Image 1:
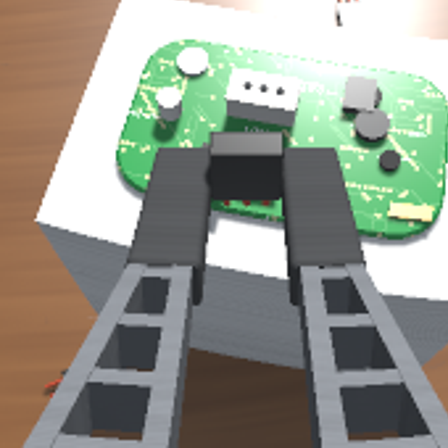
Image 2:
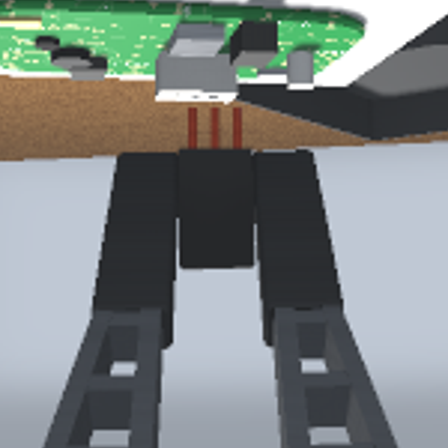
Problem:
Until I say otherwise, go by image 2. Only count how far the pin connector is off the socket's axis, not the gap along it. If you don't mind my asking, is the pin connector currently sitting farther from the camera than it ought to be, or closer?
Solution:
closer

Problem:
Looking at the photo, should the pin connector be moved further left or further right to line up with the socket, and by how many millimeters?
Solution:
Further left, 3.2 mm

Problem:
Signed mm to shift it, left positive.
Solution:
3.2 mm
